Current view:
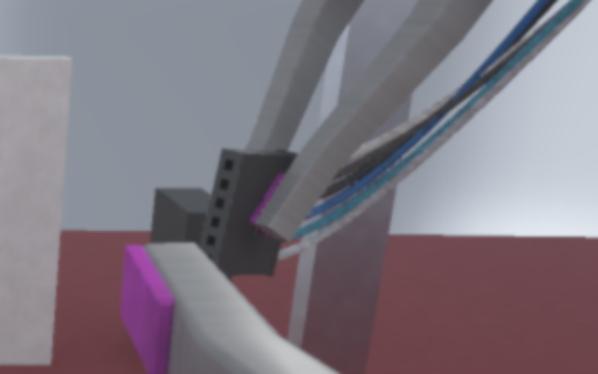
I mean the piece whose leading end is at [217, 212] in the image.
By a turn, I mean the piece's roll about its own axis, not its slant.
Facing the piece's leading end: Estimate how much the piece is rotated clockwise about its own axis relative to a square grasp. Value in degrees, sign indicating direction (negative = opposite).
+5
